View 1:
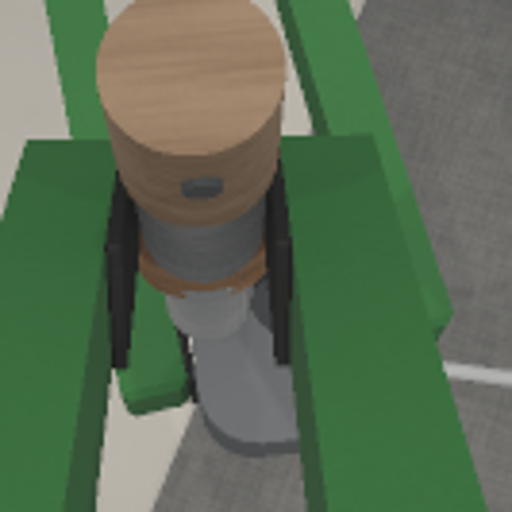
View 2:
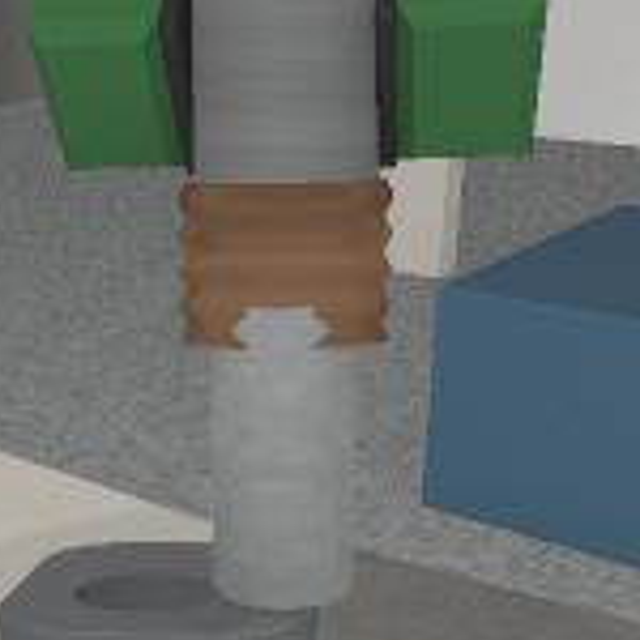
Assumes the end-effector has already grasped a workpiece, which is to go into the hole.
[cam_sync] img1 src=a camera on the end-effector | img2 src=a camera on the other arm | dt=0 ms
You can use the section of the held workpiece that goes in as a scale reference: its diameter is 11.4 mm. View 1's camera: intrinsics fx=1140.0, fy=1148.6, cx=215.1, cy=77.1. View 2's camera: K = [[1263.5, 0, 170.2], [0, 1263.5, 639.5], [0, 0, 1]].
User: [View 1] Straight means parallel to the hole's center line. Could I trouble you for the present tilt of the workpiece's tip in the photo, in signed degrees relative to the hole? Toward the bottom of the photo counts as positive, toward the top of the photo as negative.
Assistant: +4°

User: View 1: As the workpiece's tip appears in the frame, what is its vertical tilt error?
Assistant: Tip tilted down

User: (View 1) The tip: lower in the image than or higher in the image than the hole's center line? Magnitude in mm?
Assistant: 1 mm lower

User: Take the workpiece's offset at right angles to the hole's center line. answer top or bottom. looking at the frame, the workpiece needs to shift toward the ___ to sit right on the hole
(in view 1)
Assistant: top

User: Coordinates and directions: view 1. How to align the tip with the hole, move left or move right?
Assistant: right

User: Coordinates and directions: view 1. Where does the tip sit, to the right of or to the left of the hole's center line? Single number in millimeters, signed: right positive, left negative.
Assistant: -11

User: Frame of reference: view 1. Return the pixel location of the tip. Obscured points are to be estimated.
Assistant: (208, 299)

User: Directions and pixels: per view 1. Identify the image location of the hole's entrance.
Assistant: (293, 290)

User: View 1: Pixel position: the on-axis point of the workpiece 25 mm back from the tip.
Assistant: (204, 242)

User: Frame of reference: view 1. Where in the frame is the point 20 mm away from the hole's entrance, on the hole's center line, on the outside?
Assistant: (302, 257)

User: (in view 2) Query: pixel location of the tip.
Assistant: (282, 587)

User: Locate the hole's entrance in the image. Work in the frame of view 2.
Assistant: (146, 591)

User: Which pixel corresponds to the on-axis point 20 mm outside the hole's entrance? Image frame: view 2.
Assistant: (140, 351)

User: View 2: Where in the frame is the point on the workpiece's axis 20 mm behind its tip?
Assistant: (283, 345)

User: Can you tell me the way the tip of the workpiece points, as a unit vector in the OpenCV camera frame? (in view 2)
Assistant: [0.03, 0.93, 0.36]

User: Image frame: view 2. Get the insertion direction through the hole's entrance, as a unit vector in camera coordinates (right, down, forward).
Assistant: [0.02, 0.96, 0.29]

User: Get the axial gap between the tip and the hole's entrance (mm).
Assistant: 1

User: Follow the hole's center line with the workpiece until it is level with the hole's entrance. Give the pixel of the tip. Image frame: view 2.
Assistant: (282, 593)

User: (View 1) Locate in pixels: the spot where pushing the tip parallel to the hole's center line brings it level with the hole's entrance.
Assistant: (208, 299)

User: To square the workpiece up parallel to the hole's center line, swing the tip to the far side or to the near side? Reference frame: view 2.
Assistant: near side

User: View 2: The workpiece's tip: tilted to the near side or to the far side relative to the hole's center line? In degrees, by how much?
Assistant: 4° to the far side
